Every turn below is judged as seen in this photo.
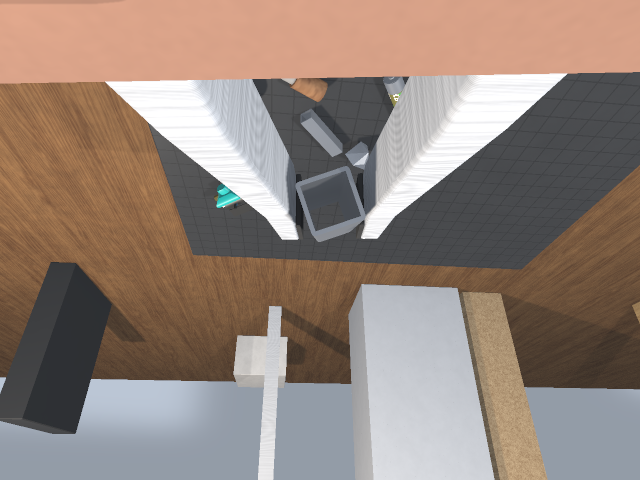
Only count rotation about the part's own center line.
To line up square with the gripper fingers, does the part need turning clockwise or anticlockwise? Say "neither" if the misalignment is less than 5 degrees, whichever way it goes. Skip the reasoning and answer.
clockwise
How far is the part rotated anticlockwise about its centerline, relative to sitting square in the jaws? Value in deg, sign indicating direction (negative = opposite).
18
